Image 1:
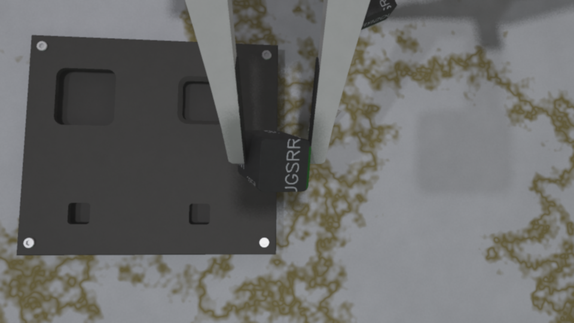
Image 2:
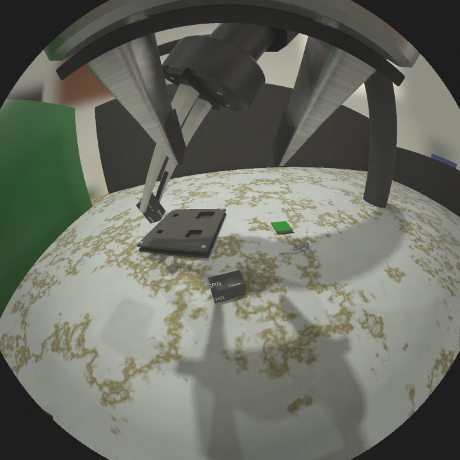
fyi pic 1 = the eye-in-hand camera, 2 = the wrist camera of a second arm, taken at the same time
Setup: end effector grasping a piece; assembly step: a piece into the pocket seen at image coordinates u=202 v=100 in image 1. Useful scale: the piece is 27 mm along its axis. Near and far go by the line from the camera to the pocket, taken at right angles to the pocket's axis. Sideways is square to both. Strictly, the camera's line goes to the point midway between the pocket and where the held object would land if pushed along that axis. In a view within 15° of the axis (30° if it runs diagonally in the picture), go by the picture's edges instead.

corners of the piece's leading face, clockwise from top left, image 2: (155, 213), (166, 210), (160, 220), (149, 223)
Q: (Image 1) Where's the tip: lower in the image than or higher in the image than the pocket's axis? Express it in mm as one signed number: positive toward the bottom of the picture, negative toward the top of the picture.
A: +28.0
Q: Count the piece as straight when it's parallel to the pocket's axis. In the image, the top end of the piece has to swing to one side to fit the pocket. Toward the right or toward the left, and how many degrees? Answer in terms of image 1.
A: Toward the left, 15°
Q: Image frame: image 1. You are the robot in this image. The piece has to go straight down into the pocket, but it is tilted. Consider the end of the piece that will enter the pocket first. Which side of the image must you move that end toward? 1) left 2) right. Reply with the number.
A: 2
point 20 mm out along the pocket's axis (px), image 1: (197, 88)
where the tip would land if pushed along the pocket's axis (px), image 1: (257, 161)
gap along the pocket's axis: 35.1 mm
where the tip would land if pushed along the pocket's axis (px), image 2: (165, 243)
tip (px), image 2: (158, 217)
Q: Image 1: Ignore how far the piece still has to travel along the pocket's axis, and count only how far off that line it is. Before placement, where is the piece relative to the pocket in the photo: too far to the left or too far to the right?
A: It's too far to the right.
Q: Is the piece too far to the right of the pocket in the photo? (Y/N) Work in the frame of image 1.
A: Y
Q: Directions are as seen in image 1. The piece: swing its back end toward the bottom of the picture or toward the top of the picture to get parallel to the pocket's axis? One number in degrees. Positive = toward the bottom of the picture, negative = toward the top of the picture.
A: -15
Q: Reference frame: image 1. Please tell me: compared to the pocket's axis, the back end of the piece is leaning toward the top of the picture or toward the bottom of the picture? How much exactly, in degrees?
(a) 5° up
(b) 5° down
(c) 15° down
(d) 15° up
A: c
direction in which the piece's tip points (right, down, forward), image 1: [-0.34, -0.17, 0.92]
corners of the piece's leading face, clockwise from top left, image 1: (239, 129), (283, 130), (280, 174), (237, 174)
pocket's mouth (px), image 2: (193, 232)
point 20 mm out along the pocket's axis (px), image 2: (190, 218)
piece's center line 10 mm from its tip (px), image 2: (152, 210)
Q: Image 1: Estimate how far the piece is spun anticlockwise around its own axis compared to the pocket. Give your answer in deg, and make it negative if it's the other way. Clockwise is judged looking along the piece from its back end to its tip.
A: 0
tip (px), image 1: (260, 152)
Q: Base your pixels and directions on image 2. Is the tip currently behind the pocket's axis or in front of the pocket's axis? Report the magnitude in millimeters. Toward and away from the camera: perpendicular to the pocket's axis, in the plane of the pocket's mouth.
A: 7.3 mm in front
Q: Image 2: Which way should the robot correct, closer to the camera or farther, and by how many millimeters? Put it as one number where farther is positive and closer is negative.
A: +7.3 mm
